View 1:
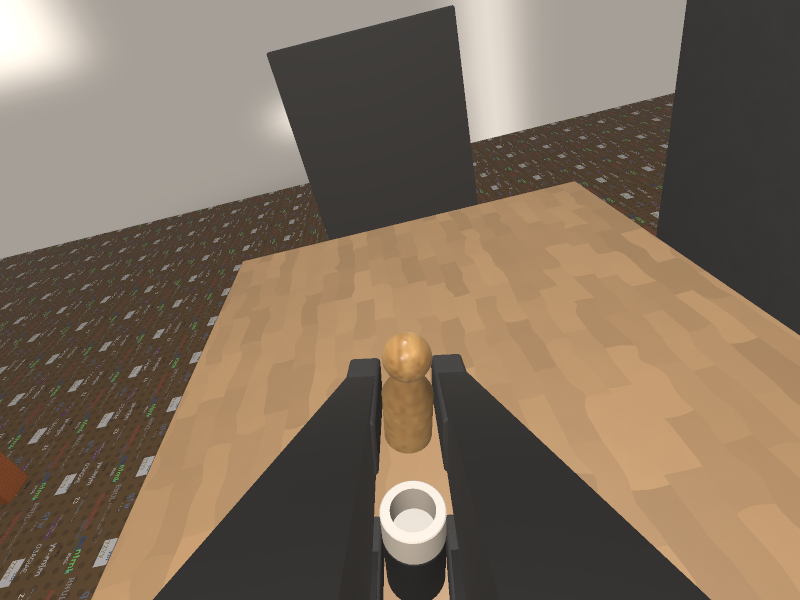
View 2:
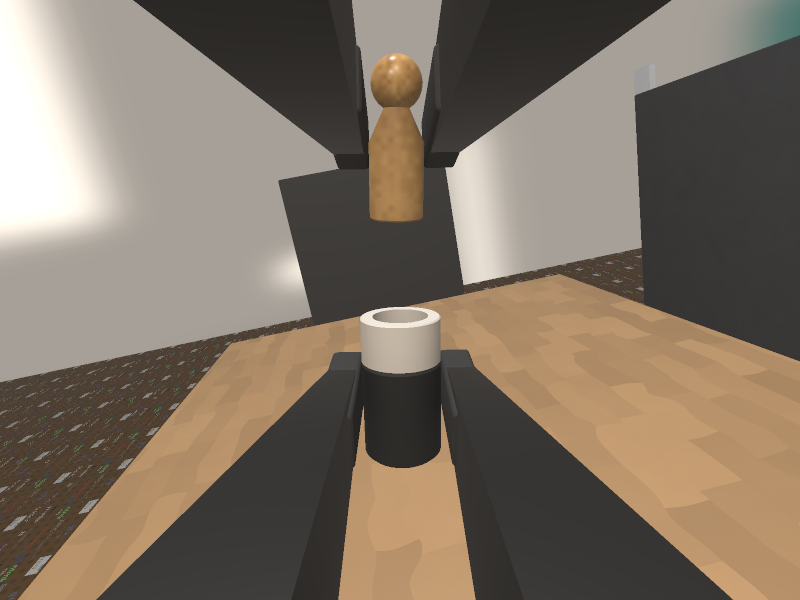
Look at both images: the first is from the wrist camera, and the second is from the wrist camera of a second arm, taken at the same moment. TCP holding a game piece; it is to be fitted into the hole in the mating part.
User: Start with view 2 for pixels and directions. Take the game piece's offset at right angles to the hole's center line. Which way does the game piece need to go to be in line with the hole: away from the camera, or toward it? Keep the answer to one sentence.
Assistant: It needs to go toward the camera.

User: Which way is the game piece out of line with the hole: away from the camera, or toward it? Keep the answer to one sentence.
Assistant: It is out of line away from the camera.

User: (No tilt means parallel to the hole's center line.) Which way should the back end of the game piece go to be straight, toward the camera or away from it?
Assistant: Away from the camera, by 7°.
